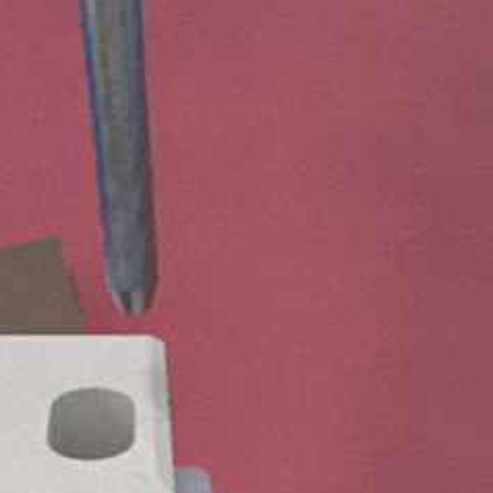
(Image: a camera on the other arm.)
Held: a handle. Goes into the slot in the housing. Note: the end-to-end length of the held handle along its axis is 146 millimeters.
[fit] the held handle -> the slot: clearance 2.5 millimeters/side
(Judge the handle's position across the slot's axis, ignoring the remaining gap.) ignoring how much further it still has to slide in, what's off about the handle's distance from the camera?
it's too far

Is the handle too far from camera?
Yes

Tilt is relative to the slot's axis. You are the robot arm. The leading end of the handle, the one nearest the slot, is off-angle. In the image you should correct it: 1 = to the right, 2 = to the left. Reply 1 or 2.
2

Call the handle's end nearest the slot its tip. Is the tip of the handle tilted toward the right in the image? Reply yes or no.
yes

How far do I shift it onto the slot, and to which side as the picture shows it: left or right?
5.7 mm to the left

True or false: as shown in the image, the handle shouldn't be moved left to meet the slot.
False
